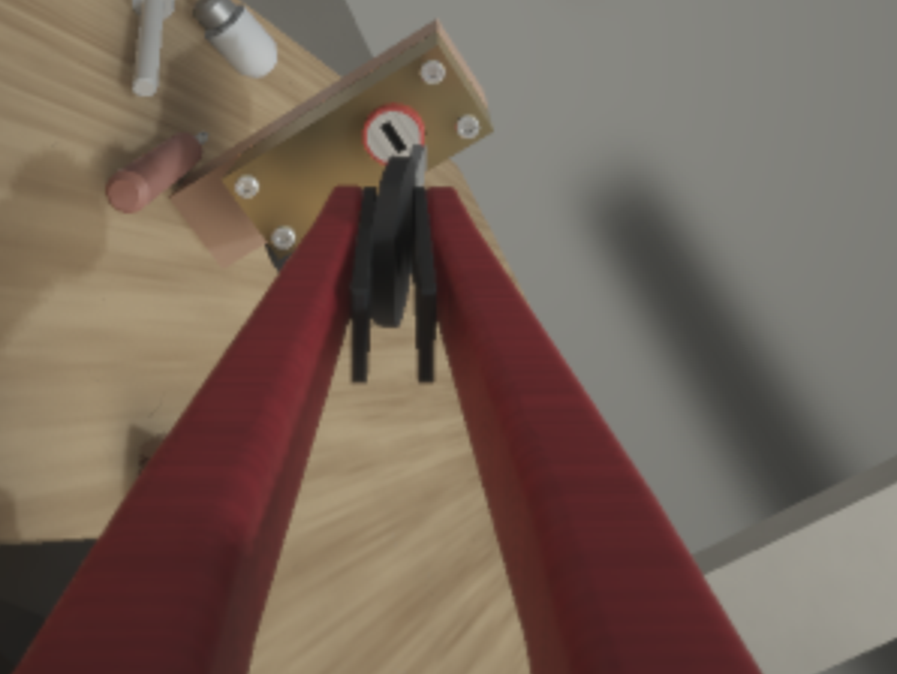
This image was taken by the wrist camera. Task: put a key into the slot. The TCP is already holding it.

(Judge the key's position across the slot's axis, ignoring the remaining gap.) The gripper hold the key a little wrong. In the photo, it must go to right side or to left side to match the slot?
Left side

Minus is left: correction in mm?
-7 mm

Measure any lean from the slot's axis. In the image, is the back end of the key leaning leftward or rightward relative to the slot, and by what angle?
Leftward, 6°

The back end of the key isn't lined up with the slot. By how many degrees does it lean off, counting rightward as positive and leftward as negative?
-6°

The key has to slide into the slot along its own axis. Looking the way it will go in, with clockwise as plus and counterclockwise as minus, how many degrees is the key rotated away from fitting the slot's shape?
+33°

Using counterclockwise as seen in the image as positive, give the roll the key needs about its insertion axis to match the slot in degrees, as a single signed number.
33

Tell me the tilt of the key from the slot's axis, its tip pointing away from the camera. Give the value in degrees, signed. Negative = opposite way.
-4

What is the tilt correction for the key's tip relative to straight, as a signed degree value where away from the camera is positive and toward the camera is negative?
+4°

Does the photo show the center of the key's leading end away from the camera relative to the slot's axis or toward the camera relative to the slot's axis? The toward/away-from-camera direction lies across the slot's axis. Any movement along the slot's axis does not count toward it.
toward

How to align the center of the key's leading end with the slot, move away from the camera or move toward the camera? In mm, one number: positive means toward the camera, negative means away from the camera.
-10

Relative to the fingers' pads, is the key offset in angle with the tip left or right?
right
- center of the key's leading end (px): [420, 158]
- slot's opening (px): [393, 137]
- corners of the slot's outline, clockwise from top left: [379, 126], [389, 120], [407, 148], [398, 154]
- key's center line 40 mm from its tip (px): [390, 256]
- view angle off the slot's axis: 18°
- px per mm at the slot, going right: 3.6

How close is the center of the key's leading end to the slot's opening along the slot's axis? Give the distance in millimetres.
Hard to tell from this far: roughly 37 to 57 mm. A closer look would help.
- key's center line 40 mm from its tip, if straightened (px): [417, 243]
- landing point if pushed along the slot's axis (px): [422, 106]
